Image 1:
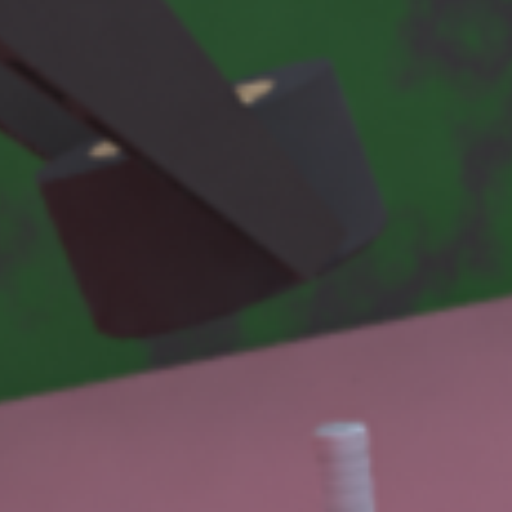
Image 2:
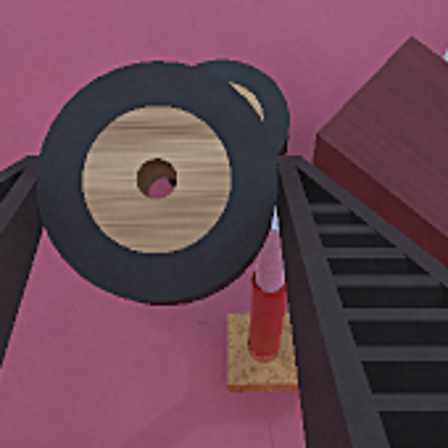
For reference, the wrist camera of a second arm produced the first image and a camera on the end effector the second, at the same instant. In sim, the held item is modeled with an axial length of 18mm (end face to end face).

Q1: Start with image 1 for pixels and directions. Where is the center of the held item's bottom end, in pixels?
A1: [244, 278]

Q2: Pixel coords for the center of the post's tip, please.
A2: [338, 427]

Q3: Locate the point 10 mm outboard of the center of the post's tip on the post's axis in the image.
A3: [328, 330]

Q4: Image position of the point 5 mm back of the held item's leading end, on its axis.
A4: [227, 234]

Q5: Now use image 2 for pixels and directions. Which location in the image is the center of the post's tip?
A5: [276, 216]

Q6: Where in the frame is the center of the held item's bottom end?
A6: [166, 195]

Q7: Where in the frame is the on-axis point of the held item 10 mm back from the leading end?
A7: [161, 186]

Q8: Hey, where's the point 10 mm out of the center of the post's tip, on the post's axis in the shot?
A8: [278, 193]

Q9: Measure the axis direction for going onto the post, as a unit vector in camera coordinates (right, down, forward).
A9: [0.02, 0.46, 0.89]

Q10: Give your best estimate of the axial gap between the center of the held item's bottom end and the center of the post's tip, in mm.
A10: 14.3

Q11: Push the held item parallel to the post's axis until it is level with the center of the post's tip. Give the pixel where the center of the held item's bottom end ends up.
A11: [171, 229]

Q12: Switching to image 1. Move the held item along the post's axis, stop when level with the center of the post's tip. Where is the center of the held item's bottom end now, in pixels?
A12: [258, 409]

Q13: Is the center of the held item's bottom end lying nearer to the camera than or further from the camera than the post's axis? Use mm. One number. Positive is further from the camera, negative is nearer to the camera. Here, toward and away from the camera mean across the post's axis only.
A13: +15.6

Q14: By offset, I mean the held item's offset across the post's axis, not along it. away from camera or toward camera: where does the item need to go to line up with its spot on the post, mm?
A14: toward camera, 15.6 mm

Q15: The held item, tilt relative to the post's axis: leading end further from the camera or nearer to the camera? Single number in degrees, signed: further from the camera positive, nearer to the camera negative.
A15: +4

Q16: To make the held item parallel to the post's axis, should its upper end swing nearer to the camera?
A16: No

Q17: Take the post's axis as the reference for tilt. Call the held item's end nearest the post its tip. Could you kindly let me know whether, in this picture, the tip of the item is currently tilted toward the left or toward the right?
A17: The tip is tilted toward the right.

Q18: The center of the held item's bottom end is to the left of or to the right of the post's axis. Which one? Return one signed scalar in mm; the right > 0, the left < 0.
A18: -8.1

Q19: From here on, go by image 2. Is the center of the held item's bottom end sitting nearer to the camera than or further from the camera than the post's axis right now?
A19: Nearer
